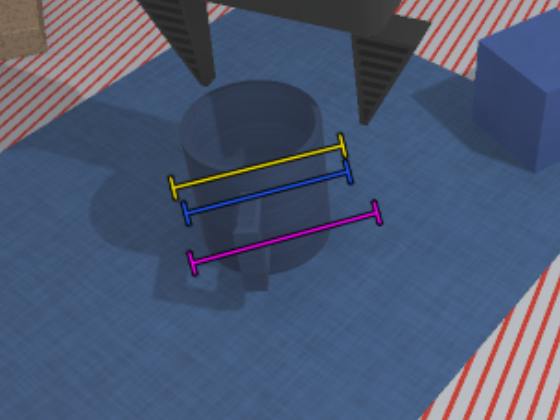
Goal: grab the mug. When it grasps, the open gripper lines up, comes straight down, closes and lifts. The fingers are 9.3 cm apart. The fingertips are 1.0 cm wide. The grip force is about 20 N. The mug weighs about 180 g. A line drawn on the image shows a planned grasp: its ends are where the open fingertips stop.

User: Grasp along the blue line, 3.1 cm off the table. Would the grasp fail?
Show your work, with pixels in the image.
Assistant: Open fingertips: (186, 213) and (348, 171)
Way in: clear.
The fingers overlap it by 4.8 cm from their tips.
Width at the pads: 7.3 cm
Once gripped, the pads press on it head-on.
Weight: about 180 g
Center of mass: (260, 193), 0.2 cm horizontally from the middle of where it's gripped
The pads can hold that.
Answer: No
